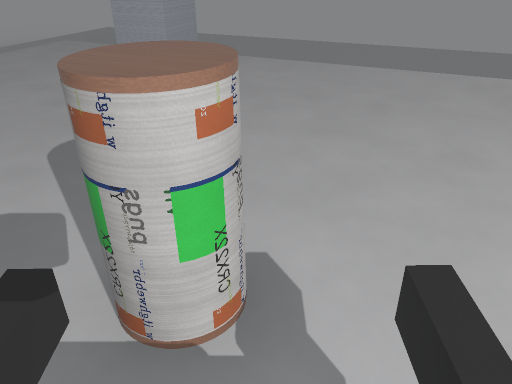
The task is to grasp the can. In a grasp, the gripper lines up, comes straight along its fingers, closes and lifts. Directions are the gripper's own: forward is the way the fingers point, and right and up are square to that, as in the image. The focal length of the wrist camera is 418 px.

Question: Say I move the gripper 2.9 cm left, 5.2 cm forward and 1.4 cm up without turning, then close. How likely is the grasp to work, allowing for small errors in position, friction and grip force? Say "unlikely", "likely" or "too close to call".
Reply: too close to call

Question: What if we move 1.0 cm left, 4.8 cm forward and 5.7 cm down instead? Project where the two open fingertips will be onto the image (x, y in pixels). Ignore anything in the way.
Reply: (110, 312) and (330, 310)

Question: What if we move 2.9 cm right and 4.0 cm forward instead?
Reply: (173, 223) and (440, 220)

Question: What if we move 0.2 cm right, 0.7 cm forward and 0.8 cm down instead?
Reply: (82, 295) and (394, 293)

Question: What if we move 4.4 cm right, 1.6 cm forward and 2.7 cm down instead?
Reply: (211, 315) and (492, 313)

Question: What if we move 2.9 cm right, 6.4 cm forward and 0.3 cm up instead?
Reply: (184, 187) and (422, 184)

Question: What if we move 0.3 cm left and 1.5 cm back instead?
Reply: (31, 331) and (404, 328)

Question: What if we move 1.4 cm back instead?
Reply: (43, 327) and (413, 324)
